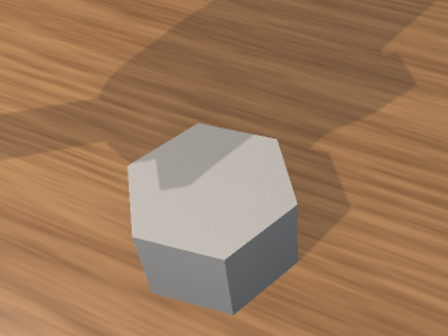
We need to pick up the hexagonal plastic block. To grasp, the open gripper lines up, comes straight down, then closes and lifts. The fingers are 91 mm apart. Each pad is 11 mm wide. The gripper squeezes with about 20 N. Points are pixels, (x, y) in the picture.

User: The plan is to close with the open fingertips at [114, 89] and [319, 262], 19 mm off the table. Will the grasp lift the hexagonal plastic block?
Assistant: Yes
